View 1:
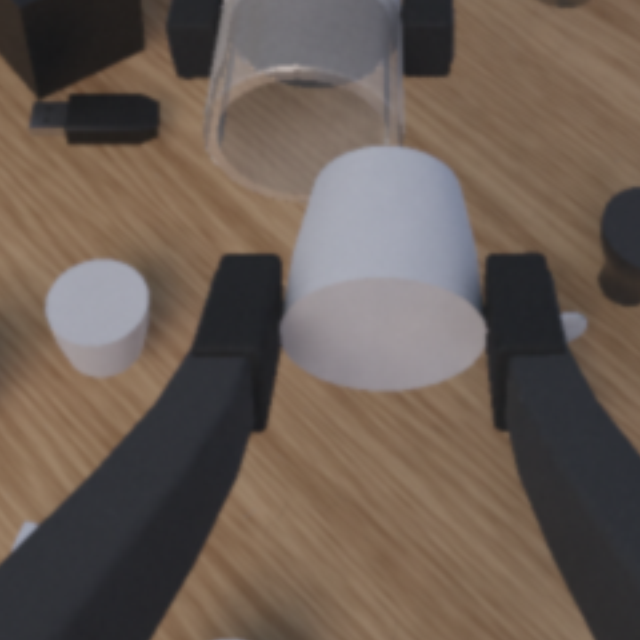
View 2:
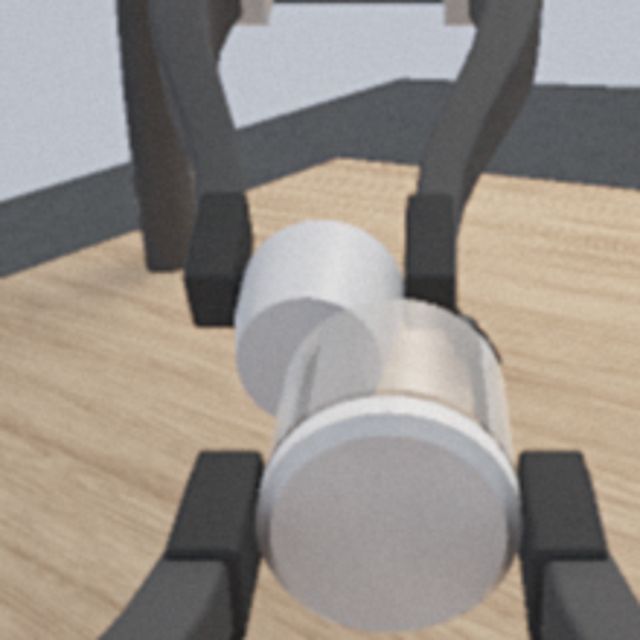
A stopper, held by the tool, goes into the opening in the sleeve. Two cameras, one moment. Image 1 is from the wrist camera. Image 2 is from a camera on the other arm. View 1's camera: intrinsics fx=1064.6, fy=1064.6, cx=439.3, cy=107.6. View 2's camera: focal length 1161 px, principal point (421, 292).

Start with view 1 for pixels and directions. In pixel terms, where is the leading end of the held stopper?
(387, 195)

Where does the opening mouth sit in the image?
(303, 140)

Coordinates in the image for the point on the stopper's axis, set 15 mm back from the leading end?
(385, 278)

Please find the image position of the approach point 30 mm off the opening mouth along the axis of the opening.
(290, 301)

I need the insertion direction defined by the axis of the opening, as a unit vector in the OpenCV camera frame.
[-0.03, -0.71, 0.70]

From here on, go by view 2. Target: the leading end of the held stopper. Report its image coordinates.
(309, 363)

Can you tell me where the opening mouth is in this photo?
(394, 398)

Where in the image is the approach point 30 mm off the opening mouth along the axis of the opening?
(398, 309)

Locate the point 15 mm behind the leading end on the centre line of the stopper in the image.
(318, 320)

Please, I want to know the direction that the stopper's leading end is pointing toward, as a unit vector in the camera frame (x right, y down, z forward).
[-0.02, 0.41, -0.91]

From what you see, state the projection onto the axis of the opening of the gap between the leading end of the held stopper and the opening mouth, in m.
0.0112

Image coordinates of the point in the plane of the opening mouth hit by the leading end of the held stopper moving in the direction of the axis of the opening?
(302, 400)

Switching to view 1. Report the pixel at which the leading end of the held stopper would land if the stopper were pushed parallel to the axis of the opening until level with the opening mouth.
(387, 140)

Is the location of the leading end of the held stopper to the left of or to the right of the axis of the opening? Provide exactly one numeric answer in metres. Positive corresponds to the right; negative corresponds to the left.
0.0131

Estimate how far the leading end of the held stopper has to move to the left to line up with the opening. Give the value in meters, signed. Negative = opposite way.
0.0131
